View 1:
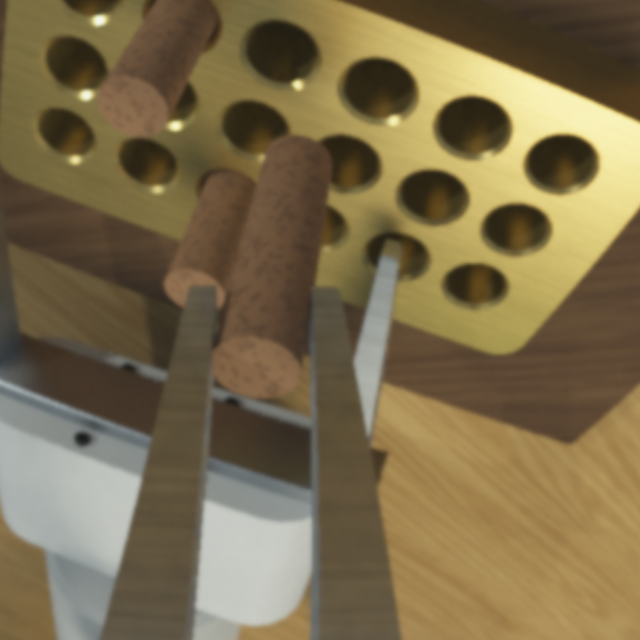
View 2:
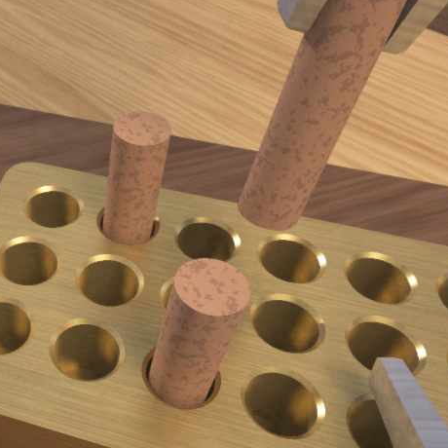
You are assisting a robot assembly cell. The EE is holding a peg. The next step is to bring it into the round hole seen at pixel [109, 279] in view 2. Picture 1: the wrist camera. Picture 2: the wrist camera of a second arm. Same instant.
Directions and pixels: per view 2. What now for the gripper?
Tilt the peg's back end 2.3° left and 6.4° closer to the camera, pivoting on its tip. Move the peg 30 mm left and 14 mm closer to the camera. Then push it straight in.
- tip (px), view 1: (297, 164)
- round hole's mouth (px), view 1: (162, 98)
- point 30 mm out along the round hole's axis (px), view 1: (113, 191)
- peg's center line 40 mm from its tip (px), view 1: (265, 319)
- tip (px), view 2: (267, 211)
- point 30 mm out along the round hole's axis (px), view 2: (122, 183)
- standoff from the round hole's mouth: 20 mm
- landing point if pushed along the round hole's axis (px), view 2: (243, 270)
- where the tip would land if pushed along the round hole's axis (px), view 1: (315, 102)

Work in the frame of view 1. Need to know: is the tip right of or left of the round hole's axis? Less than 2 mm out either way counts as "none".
right

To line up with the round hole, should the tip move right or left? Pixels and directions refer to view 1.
left
